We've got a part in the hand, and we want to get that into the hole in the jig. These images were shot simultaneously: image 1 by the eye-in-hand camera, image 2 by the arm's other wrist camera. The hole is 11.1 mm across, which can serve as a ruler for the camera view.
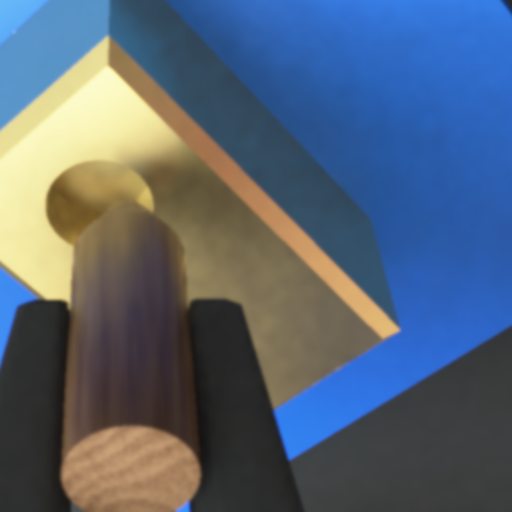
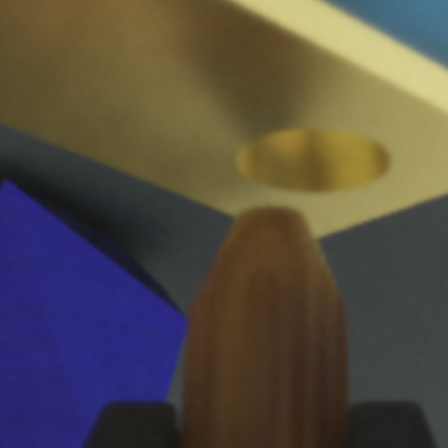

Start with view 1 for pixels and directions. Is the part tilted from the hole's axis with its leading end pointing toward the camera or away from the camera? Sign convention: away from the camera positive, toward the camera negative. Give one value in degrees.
-0.1

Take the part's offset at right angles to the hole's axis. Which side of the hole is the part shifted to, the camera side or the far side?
The camera side, 0.8 mm.

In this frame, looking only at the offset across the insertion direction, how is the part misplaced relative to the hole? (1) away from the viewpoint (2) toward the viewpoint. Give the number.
2
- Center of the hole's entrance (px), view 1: [99, 207]
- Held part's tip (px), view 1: [128, 221]
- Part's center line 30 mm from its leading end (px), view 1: [130, 428]
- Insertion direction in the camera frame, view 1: [0.00, -0.67, 0.74]
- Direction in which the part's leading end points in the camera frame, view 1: [0.00, -0.67, 0.74]
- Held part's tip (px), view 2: [271, 219]
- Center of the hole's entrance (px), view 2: [314, 162]
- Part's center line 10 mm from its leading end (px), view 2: [266, 370]
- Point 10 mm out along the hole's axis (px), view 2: [312, 307]
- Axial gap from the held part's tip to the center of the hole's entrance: 3.8 mm
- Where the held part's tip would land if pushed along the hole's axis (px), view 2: [273, 166]
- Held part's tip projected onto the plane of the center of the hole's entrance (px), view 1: [128, 201]
